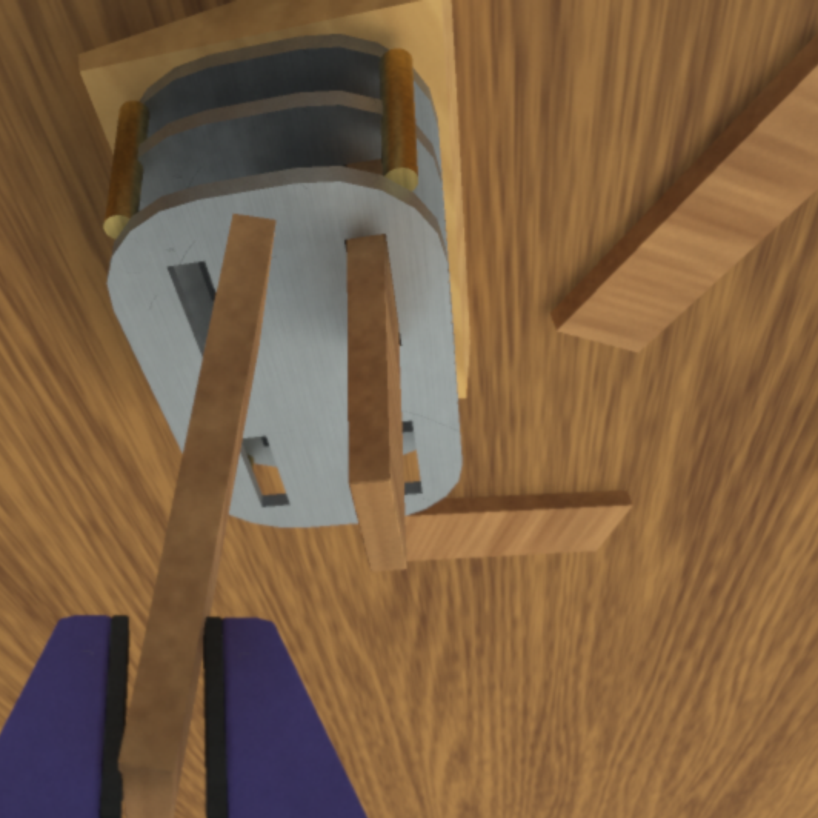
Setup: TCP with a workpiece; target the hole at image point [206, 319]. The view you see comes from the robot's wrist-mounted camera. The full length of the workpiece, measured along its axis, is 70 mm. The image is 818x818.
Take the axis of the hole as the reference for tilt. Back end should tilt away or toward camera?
toward
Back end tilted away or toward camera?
away
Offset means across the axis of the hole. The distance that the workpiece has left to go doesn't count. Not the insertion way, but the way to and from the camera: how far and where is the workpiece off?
27.0 mm too close to the camera
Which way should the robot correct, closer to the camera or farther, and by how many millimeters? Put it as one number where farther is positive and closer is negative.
+27.0 mm
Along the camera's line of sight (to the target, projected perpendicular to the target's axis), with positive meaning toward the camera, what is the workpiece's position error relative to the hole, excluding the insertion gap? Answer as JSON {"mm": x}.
{"mm": 27.0}
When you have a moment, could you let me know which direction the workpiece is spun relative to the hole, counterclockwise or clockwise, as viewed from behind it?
Clockwise
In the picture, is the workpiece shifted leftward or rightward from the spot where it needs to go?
It's shifted rightward.
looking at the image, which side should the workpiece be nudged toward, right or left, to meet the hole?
left
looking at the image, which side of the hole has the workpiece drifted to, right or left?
right
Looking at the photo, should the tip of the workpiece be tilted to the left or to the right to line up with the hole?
To the left.
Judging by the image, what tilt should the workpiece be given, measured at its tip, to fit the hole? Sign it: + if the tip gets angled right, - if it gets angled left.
-6°
